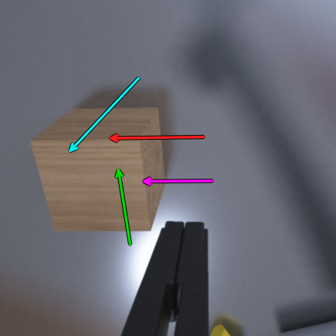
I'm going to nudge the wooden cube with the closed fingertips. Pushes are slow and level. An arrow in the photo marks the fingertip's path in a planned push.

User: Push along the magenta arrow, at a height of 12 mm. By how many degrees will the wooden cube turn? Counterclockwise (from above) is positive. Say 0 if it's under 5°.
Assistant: -15
